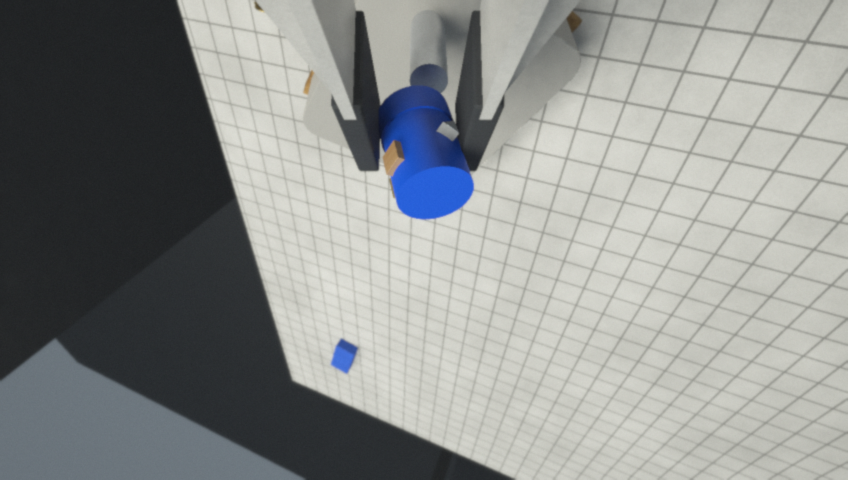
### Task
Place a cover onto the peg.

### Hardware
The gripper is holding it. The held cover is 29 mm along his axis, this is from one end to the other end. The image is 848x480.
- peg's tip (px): [428, 81]
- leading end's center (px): [412, 116]
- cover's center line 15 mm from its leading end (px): [423, 154]
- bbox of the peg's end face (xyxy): [409, 63, 448, 97]
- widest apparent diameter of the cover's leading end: 73 px
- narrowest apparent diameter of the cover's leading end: 57 px
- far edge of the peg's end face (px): [428, 97]
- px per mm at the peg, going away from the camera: 3.0
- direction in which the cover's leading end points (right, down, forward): [-0.19, -0.81, 0.56]
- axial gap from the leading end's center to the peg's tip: 0.014 m
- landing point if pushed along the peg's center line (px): [413, 85]
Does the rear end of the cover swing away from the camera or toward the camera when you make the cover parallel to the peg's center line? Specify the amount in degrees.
0 deg
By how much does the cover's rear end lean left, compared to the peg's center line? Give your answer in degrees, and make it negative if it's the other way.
-11
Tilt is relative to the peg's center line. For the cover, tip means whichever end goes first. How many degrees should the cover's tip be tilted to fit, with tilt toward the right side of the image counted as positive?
11°
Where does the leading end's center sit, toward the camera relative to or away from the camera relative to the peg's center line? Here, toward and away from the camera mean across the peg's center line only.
away
